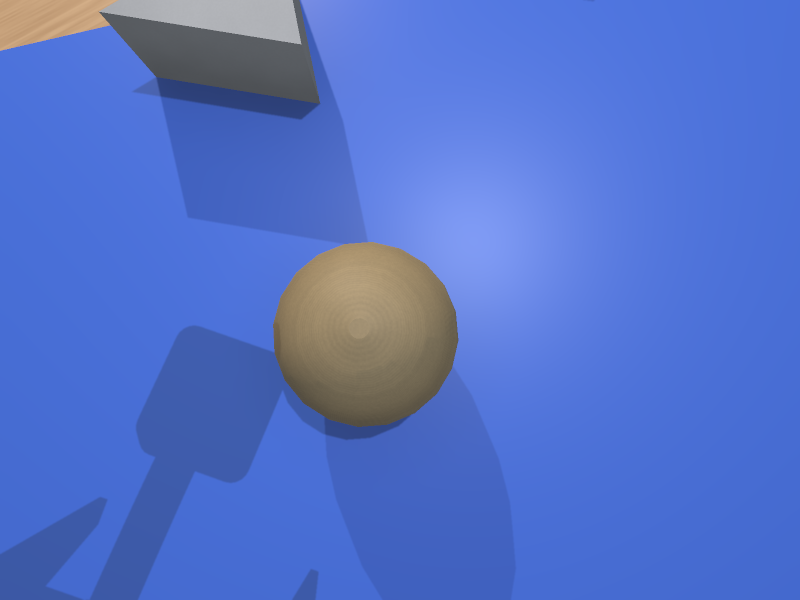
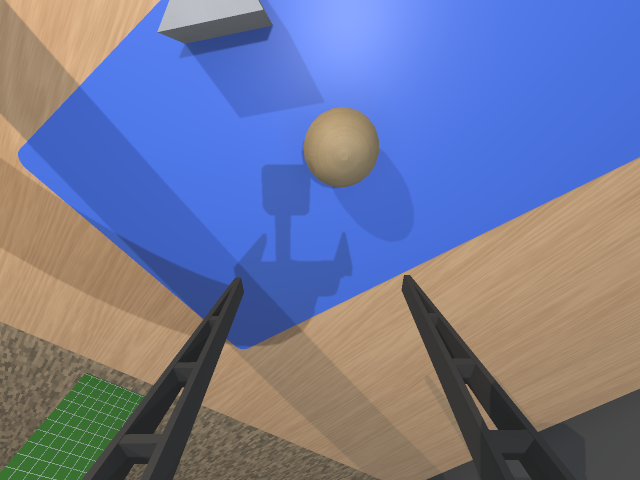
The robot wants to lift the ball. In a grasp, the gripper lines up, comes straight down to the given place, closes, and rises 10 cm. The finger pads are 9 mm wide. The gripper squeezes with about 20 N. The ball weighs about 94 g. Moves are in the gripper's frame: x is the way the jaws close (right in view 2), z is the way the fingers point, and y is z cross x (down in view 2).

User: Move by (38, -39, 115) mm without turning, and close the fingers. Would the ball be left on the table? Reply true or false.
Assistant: true

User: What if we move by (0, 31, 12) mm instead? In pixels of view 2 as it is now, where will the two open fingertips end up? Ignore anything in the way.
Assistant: (255, 313) and (390, 311)

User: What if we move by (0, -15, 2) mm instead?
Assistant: (238, 257) and (405, 254)

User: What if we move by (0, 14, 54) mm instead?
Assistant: (265, 252) and (378, 251)

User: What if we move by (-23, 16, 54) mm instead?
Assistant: (234, 256) and (346, 254)
